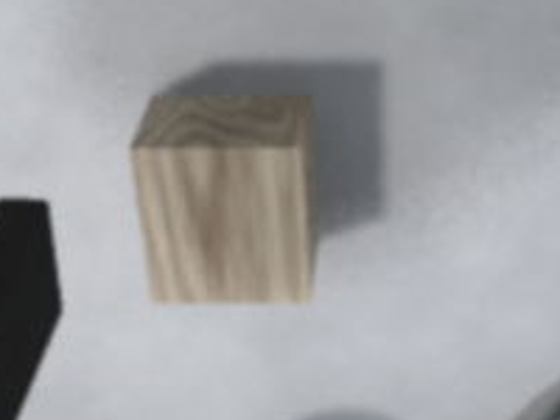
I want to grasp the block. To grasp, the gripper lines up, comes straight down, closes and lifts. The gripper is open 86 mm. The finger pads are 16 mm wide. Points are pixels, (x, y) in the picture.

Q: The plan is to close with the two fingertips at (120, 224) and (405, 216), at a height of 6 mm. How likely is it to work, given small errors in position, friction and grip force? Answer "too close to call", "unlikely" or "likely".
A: likely
